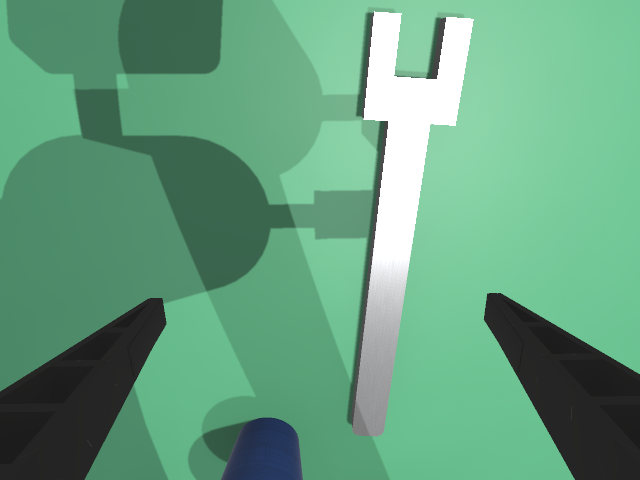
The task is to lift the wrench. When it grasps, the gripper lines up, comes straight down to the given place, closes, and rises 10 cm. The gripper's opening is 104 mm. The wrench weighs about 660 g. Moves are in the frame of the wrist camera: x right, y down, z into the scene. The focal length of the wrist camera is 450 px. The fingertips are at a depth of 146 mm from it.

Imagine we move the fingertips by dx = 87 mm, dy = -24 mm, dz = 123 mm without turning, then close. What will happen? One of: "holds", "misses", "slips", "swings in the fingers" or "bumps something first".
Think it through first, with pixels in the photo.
Open fingertips: (380, 238) and (555, 236)
Their height above the table: 3 mm
Way in: a finger hits the wrench at (381, 252).
Answer: bumps something first

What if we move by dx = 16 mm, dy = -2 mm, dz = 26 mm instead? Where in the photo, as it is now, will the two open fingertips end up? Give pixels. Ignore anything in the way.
(229, 295) and (501, 291)

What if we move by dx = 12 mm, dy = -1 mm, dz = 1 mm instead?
(203, 308) and (522, 303)

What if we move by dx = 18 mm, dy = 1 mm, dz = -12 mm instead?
(212, 319) and (562, 314)

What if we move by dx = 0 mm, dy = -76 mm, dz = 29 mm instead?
(190, 105) and (457, 100)

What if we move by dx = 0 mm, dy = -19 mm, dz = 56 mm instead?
(207, 248) and (439, 244)

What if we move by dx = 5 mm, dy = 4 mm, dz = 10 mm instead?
(189, 317) and (488, 313)
